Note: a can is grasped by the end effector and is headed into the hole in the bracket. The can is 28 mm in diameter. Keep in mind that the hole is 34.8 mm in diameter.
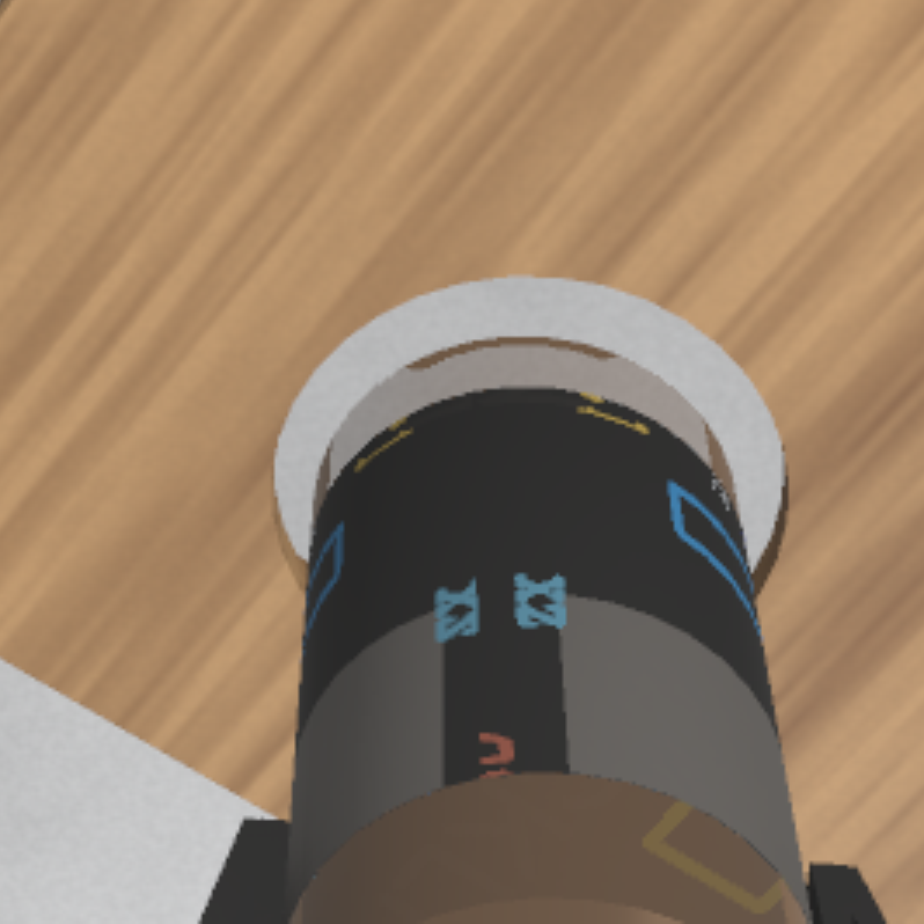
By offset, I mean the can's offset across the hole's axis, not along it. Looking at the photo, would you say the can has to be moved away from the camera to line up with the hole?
Yes

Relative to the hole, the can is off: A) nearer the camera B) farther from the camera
A
